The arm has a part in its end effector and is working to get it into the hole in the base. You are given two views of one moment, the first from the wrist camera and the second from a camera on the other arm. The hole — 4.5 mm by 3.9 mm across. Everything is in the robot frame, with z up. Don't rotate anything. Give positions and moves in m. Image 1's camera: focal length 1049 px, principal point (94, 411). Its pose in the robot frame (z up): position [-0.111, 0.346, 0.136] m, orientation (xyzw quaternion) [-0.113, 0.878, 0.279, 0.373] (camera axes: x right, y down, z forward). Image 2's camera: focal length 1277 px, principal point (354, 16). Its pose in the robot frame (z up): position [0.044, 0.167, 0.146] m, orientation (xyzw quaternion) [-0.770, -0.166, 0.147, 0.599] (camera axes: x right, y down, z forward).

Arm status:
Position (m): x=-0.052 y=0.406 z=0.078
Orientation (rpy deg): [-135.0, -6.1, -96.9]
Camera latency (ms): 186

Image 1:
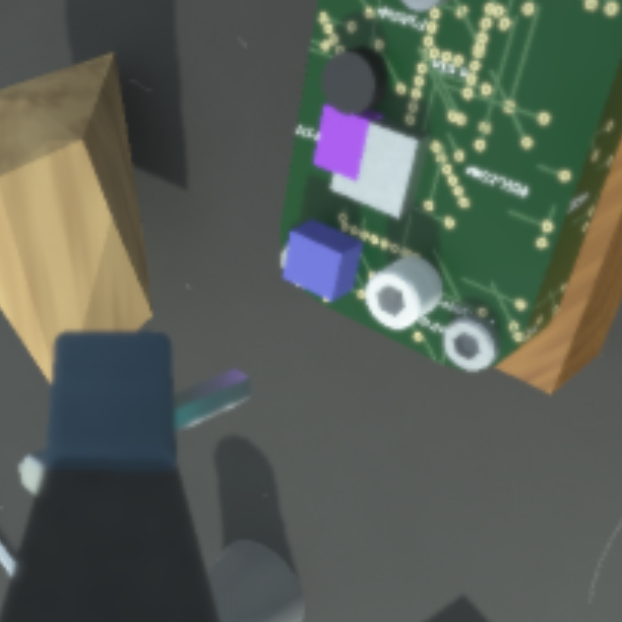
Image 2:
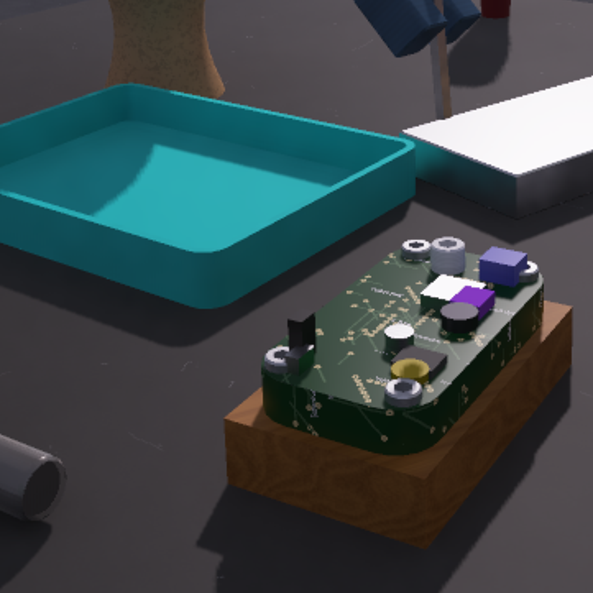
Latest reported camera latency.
186 ms
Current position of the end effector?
x=-0.052 y=0.406 z=0.078
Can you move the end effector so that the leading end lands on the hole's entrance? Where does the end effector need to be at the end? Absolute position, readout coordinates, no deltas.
x=-0.052 y=0.407 z=0.048
